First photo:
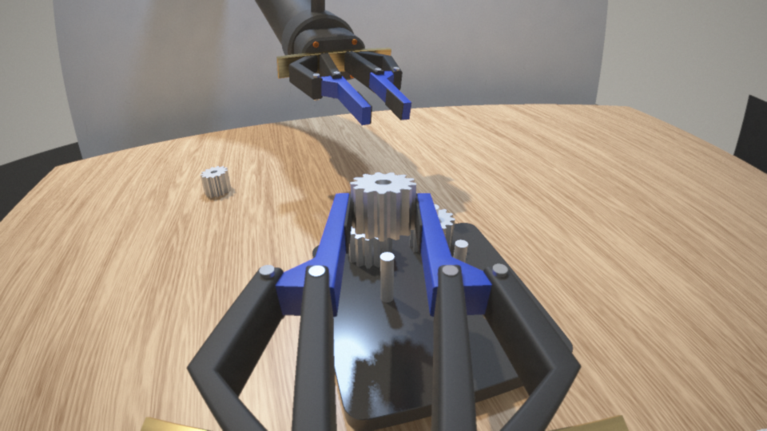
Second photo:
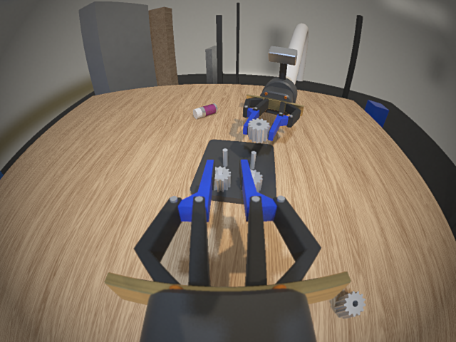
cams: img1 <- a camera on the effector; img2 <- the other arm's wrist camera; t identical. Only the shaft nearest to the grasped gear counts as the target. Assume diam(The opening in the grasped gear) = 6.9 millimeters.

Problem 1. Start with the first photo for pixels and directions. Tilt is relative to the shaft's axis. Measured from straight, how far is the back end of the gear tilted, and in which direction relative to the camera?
7°, away from the camera
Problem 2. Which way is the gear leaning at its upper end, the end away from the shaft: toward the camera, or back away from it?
Back away from it
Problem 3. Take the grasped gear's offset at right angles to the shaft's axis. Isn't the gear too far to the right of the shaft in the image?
No
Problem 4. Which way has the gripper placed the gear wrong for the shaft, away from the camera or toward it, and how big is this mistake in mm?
Toward the camera, 7 mm.
